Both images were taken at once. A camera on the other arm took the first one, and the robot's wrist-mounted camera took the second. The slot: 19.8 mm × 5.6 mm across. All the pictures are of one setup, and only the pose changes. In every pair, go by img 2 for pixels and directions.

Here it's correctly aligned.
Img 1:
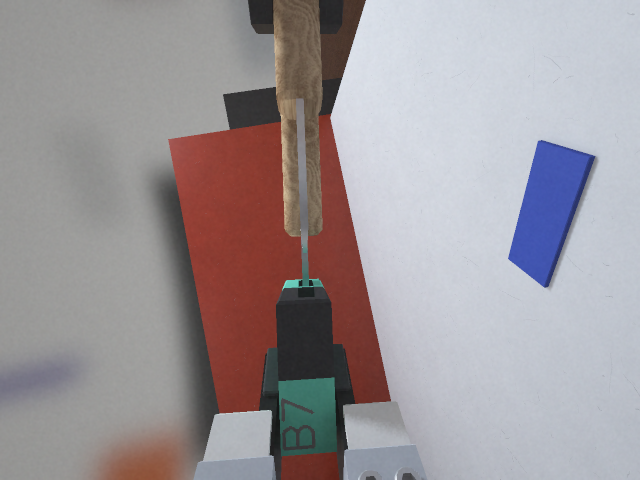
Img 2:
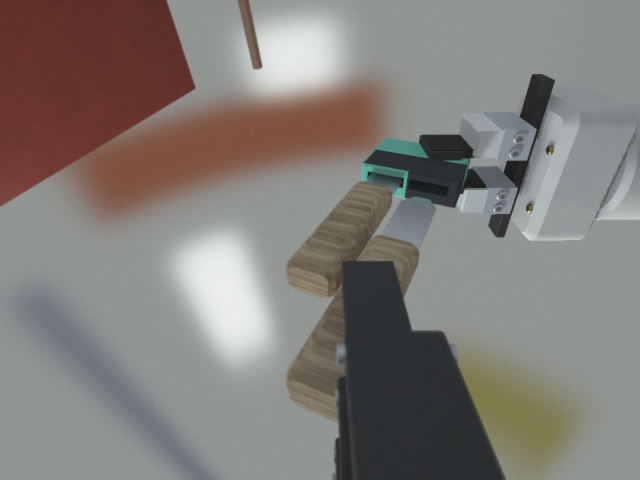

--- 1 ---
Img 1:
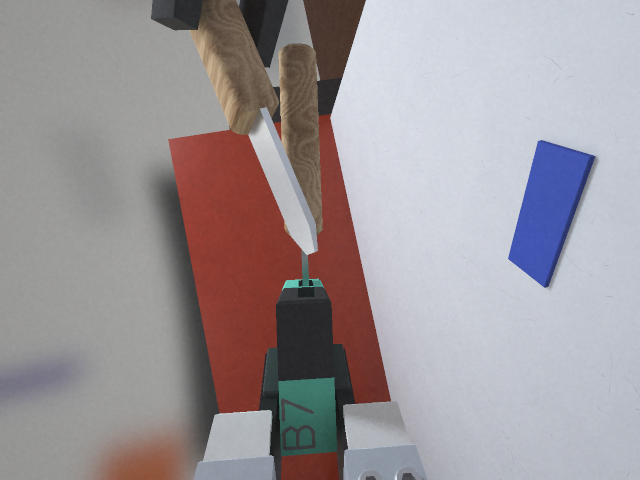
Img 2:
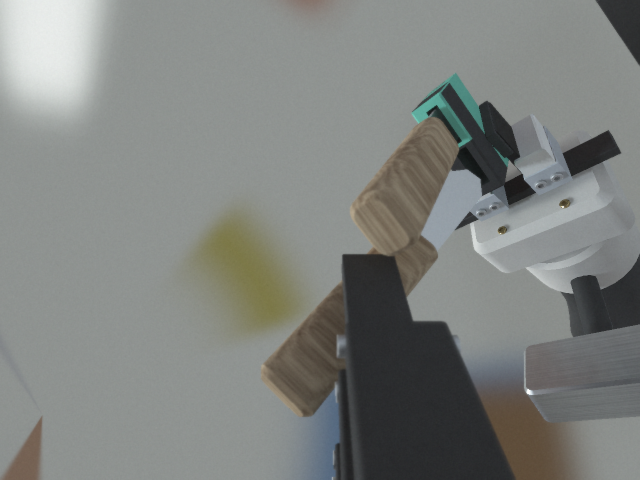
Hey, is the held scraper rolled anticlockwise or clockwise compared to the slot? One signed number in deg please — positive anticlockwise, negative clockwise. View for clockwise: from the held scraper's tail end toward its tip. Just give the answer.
23

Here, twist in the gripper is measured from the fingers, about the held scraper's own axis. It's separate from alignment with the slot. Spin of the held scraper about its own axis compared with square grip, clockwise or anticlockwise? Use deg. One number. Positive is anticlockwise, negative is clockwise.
-25

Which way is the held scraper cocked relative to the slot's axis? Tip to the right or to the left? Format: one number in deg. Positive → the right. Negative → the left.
14

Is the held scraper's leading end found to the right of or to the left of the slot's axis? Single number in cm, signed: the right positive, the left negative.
0.1

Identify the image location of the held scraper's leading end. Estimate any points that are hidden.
x=472, y=175

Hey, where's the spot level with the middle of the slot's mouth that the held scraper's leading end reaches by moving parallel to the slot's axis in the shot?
x=476, y=164

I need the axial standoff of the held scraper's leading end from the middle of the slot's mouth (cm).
1.3 cm

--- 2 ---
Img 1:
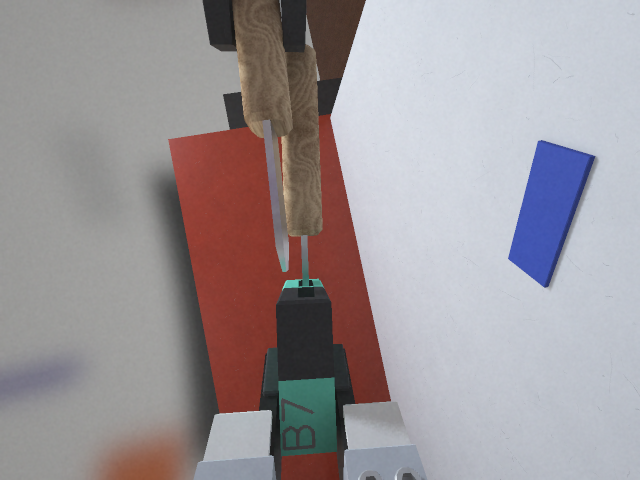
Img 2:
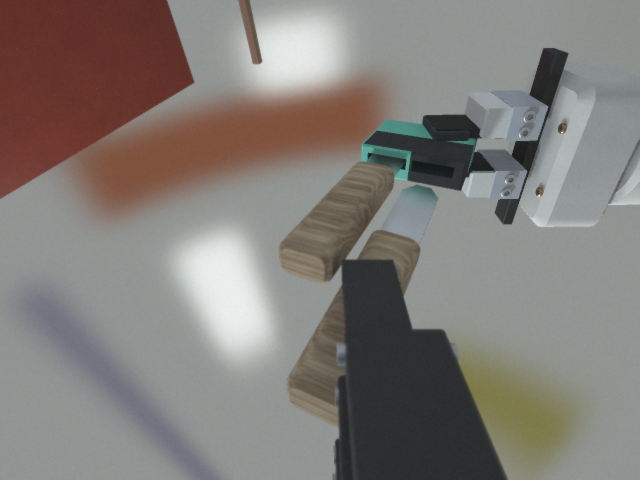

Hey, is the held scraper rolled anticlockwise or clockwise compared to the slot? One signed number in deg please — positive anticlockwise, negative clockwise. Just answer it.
-4

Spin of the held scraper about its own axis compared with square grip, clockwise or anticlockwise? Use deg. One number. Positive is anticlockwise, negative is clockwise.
-4

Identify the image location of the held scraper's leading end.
x=423, y=187

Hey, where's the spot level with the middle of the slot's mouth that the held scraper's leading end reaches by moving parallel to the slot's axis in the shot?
x=427, y=181

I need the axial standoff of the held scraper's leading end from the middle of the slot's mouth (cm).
0.7 cm

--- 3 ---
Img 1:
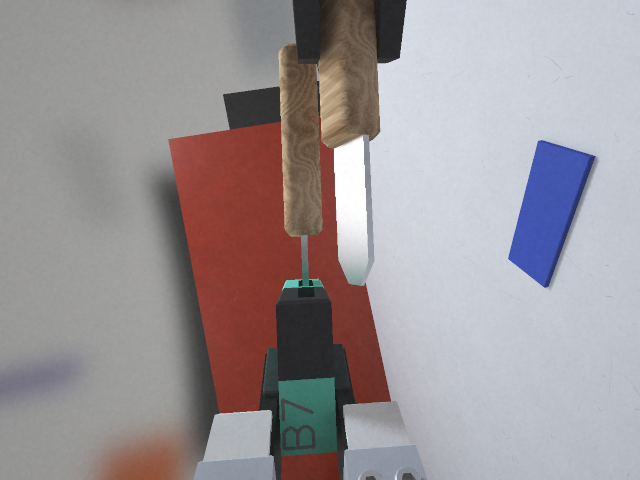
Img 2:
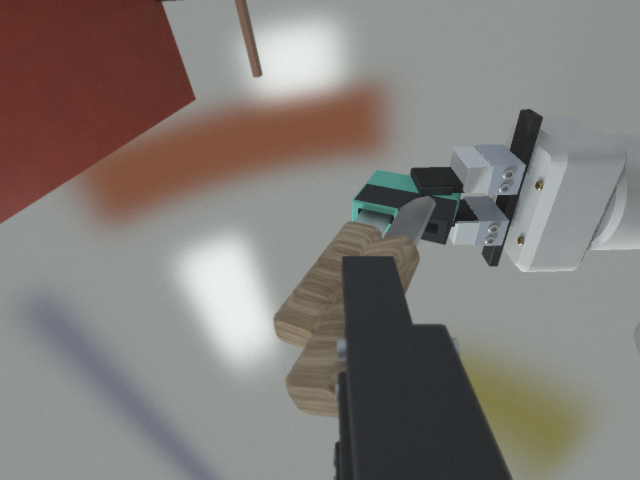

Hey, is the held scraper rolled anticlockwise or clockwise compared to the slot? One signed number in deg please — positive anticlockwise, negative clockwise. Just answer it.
27

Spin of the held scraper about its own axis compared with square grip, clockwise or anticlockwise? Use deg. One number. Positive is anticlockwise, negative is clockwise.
28

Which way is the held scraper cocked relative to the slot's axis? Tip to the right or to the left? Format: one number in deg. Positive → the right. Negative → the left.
0

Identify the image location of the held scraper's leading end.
x=421, y=198

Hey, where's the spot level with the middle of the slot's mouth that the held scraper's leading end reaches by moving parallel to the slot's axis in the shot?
x=422, y=196

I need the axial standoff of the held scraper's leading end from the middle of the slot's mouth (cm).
0.2 cm
